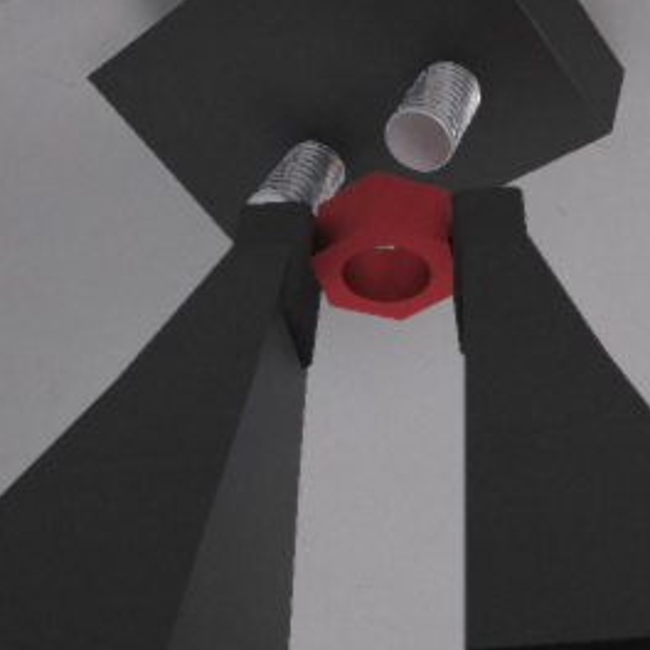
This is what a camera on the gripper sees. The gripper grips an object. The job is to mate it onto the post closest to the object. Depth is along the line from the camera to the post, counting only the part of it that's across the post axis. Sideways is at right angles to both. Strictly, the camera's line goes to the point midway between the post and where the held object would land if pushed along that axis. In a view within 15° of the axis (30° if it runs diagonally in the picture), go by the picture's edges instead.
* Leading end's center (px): (390,220)
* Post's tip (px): (418,141)
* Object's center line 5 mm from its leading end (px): (388,252)
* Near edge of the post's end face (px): (433,116)
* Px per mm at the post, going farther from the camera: 6.1
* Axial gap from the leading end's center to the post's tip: 12 mm
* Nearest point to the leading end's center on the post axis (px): (388,190)
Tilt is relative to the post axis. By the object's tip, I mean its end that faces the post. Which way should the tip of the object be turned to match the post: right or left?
Right
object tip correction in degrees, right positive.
20
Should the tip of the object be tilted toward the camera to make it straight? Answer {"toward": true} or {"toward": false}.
{"toward": false}
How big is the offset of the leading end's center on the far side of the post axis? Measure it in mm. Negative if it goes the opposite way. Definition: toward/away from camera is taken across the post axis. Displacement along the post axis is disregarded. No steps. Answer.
4
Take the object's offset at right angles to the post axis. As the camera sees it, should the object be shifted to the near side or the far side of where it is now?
the near side
